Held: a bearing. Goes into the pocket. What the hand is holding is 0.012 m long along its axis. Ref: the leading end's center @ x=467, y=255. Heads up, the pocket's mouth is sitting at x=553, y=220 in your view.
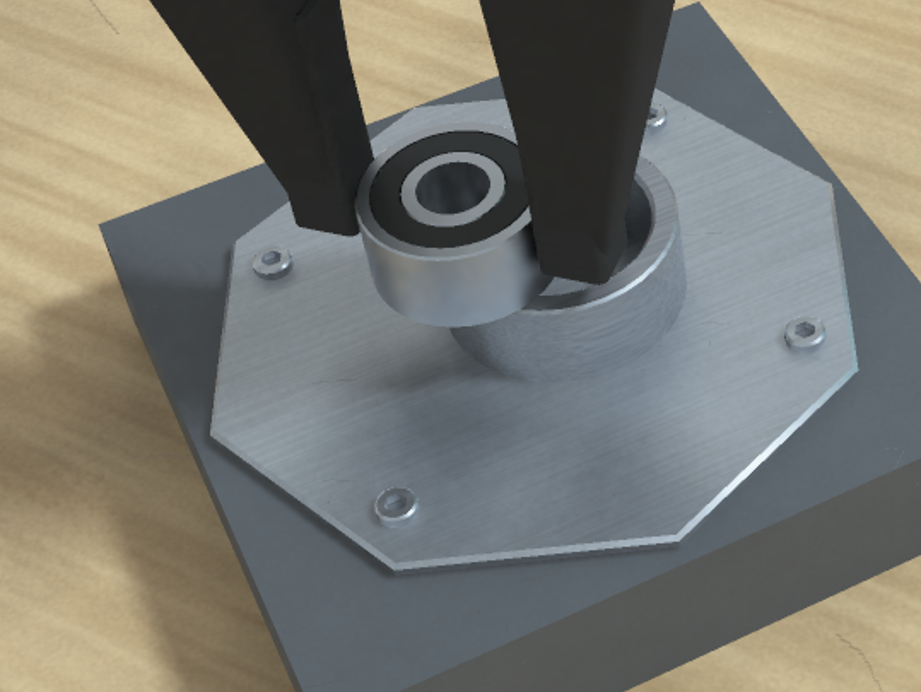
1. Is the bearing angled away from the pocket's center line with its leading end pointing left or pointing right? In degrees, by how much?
0.0°
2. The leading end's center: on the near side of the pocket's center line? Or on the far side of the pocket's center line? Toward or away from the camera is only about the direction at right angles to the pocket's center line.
Near side
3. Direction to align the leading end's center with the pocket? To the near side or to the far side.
Far side
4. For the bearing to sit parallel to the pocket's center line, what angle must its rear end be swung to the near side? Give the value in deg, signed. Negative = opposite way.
0.0
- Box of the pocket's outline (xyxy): [455, 153, 651, 291]
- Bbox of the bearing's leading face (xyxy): [371, 189, 563, 326]
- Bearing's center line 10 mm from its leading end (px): x=455, y=199
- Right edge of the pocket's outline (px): x=649, y=201
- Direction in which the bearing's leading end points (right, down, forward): [0.06, 0.71, 0.70]
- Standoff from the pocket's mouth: 0.2 mm
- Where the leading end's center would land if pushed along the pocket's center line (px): x=467, y=256
